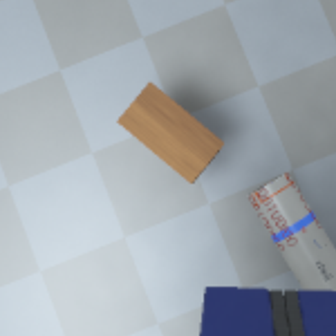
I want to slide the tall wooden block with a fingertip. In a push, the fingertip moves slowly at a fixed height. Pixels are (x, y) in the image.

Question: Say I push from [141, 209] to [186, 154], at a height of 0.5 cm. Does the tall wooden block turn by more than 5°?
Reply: Yes.
